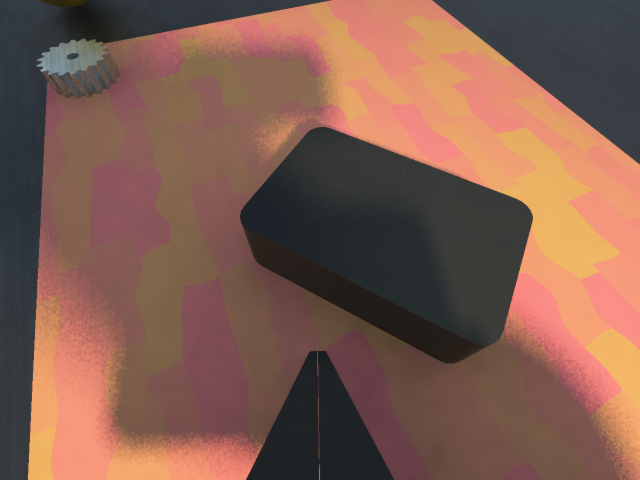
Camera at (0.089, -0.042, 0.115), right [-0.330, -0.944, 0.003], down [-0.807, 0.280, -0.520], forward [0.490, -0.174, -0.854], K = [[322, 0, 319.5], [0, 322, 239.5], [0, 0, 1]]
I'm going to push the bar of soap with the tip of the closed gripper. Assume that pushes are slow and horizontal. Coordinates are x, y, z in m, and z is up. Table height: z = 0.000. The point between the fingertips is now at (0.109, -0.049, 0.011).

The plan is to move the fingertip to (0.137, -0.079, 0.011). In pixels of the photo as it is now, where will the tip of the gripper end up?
(370, 254)

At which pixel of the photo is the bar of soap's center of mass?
(380, 233)

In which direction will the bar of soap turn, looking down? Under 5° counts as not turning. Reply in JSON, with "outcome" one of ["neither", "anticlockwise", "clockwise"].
{"outcome": "neither"}

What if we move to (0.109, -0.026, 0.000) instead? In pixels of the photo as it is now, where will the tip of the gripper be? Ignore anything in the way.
(251, 388)

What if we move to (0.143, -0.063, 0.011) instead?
(324, 251)
